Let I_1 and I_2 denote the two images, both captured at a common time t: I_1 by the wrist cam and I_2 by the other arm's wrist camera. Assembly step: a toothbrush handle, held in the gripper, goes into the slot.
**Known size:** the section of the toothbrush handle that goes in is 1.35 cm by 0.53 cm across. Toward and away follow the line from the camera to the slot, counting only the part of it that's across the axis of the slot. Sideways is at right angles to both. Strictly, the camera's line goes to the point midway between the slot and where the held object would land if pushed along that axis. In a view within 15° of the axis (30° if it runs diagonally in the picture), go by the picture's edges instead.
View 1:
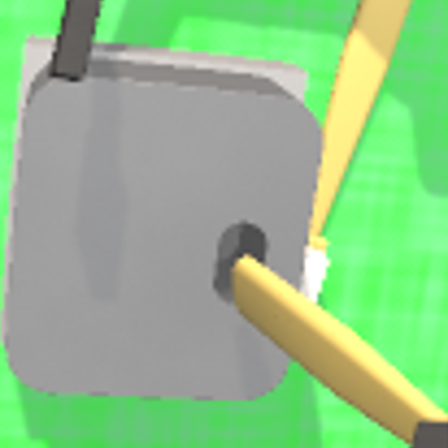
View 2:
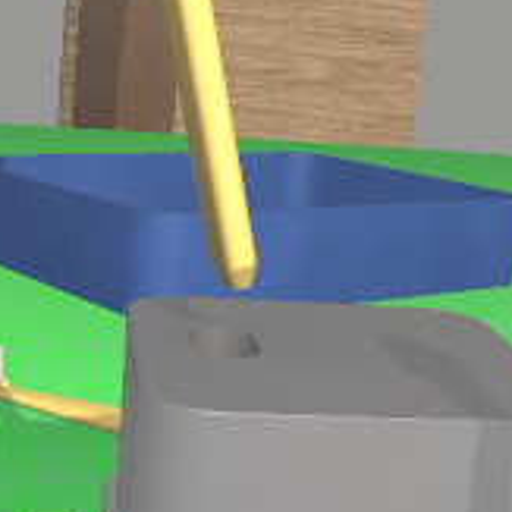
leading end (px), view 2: (236, 284)
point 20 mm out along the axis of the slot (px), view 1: (254, 291)
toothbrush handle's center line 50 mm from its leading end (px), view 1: (346, 366)
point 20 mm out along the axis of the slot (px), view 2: (233, 220)

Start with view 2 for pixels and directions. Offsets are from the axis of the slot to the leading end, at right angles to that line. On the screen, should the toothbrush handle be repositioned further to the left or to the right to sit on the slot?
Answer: It should be repositioned further to the left.

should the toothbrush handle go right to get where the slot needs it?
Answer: no
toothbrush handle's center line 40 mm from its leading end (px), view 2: (193, 38)
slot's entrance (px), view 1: (240, 263)
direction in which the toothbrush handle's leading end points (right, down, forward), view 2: [0.17, 0.97, 0.18]
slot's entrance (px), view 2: (224, 342)
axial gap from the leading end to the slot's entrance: 9 mm

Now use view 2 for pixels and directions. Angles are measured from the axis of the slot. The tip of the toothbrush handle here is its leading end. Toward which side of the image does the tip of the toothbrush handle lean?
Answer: Right
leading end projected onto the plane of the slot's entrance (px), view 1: (233, 268)
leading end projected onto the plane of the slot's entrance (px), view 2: (232, 340)
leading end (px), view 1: (239, 280)
